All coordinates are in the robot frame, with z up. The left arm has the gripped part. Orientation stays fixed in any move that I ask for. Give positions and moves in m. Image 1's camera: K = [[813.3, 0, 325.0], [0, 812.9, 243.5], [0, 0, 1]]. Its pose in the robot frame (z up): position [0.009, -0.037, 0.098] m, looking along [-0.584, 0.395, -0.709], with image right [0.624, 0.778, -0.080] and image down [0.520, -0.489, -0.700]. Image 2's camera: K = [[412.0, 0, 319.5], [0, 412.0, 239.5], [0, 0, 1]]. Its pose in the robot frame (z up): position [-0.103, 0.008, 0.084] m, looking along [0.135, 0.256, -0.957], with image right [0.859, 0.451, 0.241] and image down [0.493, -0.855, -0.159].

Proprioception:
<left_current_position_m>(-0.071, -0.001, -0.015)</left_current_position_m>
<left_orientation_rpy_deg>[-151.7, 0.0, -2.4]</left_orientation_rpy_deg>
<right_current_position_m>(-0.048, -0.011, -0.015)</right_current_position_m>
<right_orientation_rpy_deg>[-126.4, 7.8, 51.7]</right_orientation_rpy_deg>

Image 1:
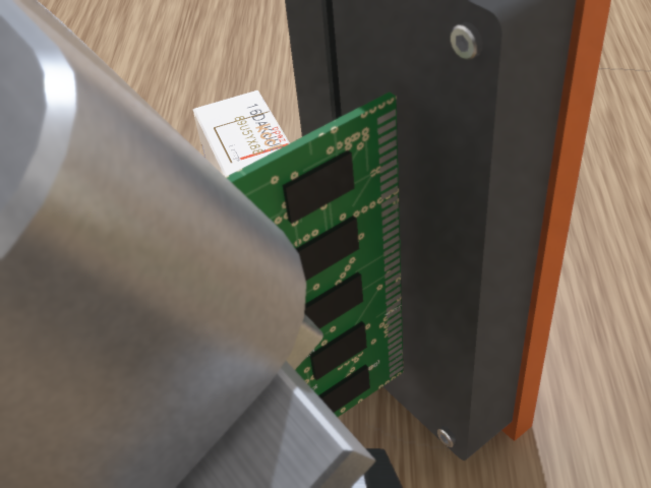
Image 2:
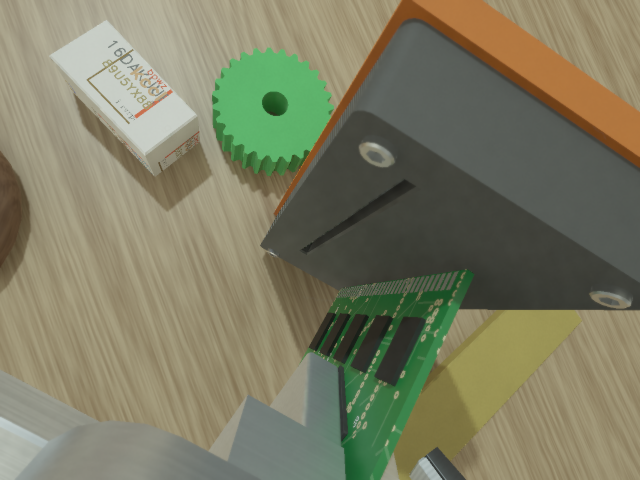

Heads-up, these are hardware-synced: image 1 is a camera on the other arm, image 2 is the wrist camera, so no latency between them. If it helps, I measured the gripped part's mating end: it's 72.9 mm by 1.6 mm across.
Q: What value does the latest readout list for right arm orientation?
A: [-126.4, 7.8, 51.7]
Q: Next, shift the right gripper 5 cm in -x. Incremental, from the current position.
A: (-0.050, 0.000, 0.000)
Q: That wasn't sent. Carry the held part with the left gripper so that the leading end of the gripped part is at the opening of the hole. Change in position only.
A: (-0.019, 0.002, 0.010)
